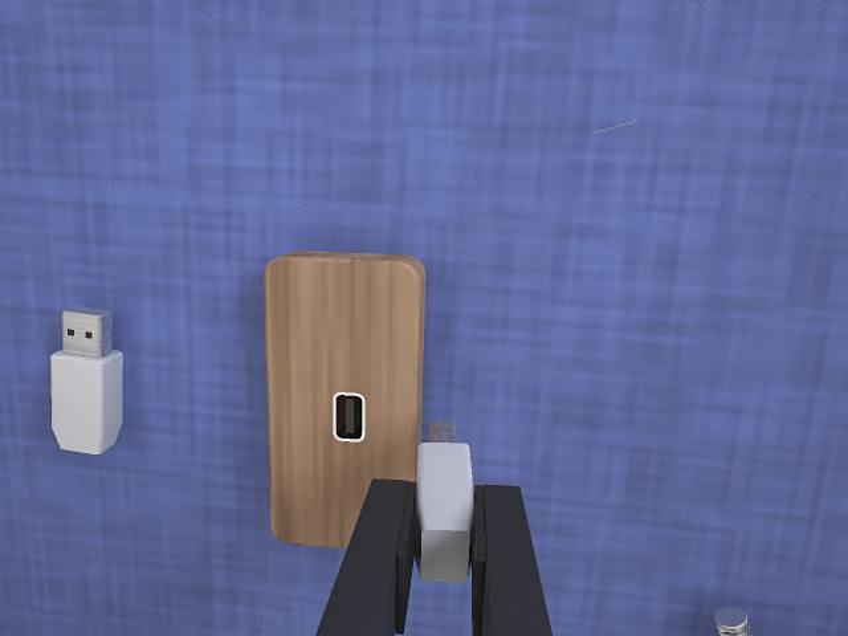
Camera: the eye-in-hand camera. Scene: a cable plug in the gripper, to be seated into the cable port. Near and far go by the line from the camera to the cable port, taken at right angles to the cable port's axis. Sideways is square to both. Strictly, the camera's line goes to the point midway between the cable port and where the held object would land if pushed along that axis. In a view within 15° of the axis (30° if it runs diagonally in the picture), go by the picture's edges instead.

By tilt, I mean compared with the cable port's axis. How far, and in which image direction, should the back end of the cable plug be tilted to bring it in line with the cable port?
8° to the left
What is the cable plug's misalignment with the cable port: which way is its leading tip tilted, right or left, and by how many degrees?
Left, 8 degrees
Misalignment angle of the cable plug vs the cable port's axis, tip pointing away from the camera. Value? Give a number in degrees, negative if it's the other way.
-5
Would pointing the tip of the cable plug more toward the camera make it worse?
Yes
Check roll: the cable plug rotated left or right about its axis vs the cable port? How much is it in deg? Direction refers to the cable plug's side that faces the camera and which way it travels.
0 degrees
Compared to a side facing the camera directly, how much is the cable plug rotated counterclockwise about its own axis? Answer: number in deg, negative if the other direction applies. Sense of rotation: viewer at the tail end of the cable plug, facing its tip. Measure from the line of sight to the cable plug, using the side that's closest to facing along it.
-3
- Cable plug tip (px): [442, 442]
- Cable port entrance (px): [349, 417]
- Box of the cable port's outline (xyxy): [335, 395, 362, 439]
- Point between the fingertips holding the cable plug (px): [444, 517]
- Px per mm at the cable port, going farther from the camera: 3.8
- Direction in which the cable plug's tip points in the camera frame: [0.01, -0.35, 0.94]
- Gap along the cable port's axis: 0.82 cm
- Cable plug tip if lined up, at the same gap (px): [341, 430]
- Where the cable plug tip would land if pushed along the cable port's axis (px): [445, 428]
